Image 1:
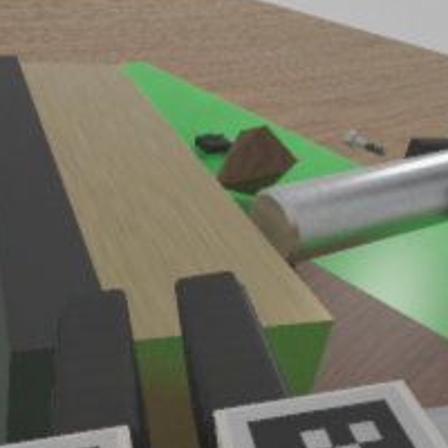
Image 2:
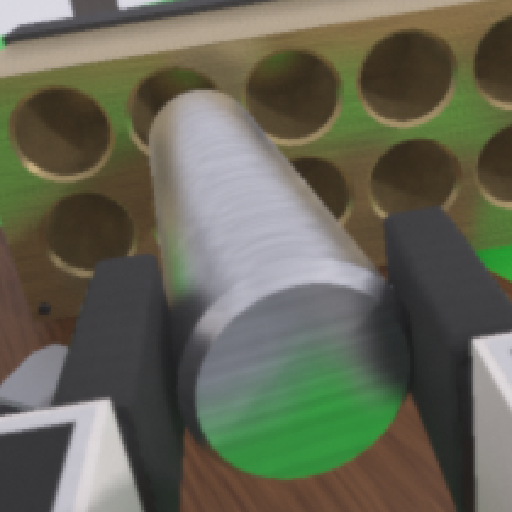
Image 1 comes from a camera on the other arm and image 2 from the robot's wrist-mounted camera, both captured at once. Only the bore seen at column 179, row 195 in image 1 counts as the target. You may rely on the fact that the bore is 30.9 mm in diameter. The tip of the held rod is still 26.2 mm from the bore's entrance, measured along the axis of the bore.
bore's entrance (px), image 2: (292, 97)
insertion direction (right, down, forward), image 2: [-0.06, -0.33, 0.94]
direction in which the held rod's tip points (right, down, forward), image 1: [-0.91, 0.15, -0.39]
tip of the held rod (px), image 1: (269, 228)
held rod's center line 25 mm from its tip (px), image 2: (213, 168)
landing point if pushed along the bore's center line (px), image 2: (203, 110)
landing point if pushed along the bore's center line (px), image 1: (206, 231)
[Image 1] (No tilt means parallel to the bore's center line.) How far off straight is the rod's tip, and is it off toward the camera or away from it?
5.0°, toward the camera
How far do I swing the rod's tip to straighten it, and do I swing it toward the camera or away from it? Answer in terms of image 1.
5.0°, away from the camera
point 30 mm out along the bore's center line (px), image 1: (244, 193)
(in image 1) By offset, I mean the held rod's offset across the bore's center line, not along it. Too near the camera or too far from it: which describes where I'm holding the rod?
Too near the camera.
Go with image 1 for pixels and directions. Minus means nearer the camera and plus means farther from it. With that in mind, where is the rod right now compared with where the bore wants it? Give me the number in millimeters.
-26 mm
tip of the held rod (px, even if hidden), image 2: (202, 140)
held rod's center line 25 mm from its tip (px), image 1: (321, 216)
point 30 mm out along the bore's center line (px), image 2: (305, 131)
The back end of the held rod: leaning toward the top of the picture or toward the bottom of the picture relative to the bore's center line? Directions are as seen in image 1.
up
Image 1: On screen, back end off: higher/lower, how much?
Higher, 8.9°
